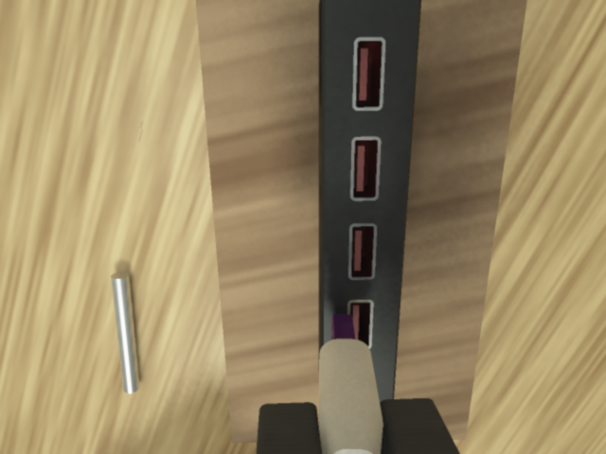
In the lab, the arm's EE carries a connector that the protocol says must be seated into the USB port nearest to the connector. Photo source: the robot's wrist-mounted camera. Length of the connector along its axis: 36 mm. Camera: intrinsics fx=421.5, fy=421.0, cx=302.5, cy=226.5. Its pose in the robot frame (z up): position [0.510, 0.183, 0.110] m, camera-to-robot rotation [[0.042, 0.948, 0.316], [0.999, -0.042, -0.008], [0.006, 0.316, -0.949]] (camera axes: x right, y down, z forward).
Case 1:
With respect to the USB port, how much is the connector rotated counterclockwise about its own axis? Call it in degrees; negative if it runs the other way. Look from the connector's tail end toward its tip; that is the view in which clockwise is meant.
-1

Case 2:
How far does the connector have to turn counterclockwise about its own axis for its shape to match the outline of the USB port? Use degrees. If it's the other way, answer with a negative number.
+1

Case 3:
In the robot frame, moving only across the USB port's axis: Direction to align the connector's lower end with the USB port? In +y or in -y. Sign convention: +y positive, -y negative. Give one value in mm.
+5

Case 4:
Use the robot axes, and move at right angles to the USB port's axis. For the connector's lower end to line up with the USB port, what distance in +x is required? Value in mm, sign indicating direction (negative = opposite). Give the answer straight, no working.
0

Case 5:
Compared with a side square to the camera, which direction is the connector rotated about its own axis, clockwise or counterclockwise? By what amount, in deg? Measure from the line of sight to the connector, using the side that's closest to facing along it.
6° clockwise

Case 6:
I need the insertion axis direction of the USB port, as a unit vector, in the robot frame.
[0.00, 0.00, -1.00]

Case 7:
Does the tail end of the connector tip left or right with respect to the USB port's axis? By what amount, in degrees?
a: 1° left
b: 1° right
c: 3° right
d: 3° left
d

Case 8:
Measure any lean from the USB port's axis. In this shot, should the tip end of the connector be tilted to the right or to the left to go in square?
It should be tilted to the left.

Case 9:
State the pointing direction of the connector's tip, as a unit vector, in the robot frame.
[-0.03, 0.05, -1.00]

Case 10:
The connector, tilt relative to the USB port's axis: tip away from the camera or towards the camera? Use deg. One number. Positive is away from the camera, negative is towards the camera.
-2
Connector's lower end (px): [341, 336]
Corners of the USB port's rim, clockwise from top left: [350, 302], [370, 302], [368, 347], [349, 347]
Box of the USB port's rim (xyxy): [349, 302, 370, 347]
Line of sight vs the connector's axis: 35°
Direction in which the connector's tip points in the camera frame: [0.04, -0.35, 0.94]
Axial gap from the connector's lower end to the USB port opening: 4 mm
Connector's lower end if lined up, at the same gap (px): [362, 335]
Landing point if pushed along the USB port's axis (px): [339, 325]
